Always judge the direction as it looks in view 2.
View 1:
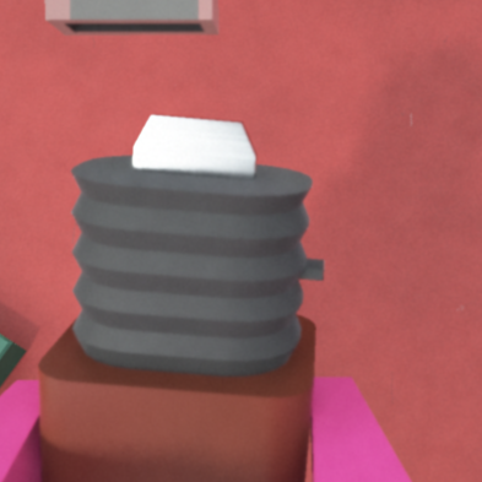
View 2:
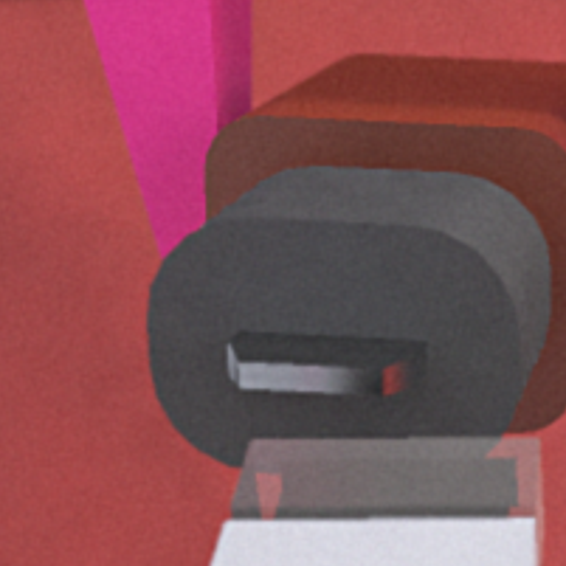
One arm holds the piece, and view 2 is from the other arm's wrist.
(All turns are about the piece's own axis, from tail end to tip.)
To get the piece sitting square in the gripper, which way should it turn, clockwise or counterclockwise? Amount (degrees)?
counterclockwise, 2.1°
